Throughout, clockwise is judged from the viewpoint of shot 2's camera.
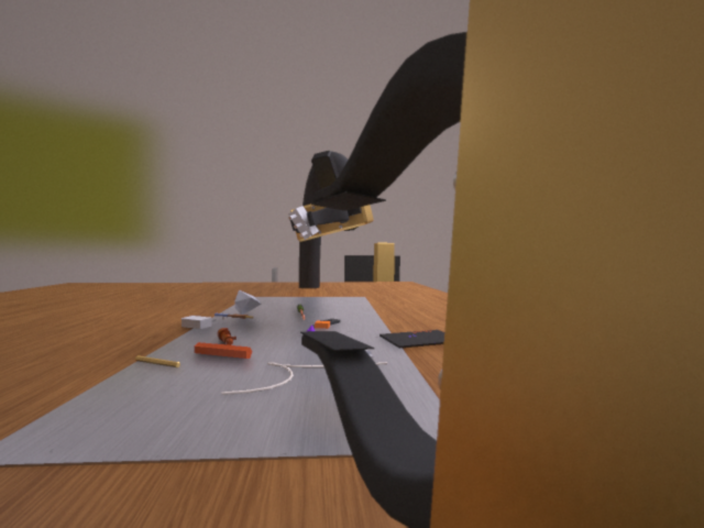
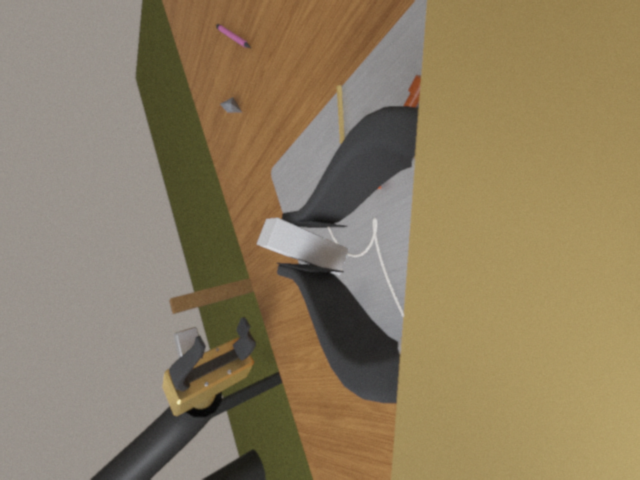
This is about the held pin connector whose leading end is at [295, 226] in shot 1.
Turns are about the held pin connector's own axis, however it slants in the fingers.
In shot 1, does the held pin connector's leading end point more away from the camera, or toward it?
Toward
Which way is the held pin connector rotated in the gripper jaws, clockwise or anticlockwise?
Clockwise
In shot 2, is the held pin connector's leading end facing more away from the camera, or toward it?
Away
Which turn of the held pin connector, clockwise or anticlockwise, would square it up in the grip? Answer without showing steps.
Anticlockwise
